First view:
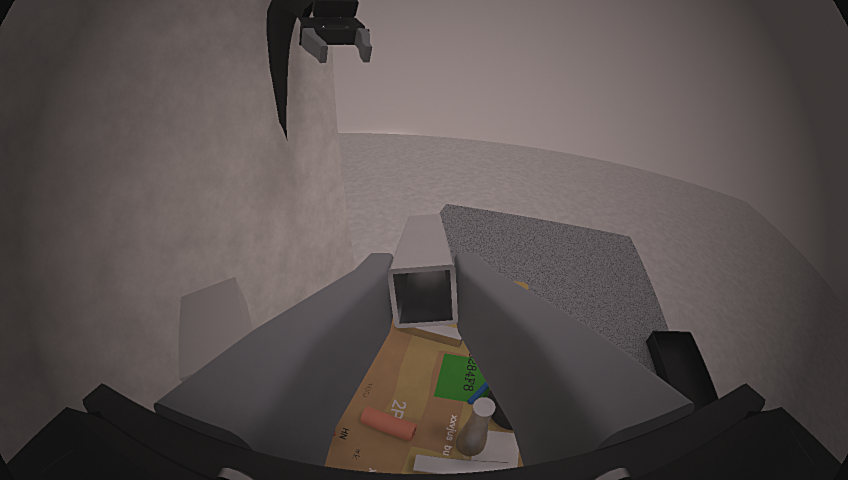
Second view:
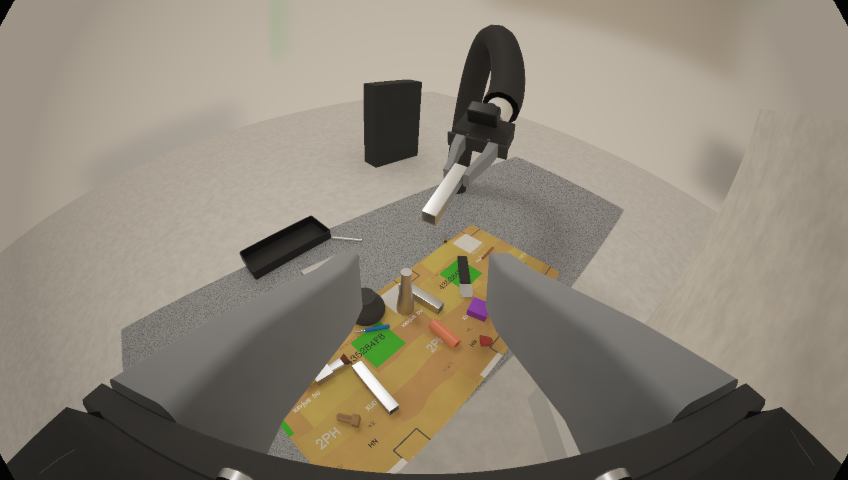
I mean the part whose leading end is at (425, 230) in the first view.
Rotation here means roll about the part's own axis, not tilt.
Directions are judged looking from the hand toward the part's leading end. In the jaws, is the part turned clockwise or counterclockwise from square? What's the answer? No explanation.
counterclockwise

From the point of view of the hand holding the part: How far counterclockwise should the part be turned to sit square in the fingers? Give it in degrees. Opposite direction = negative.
-5
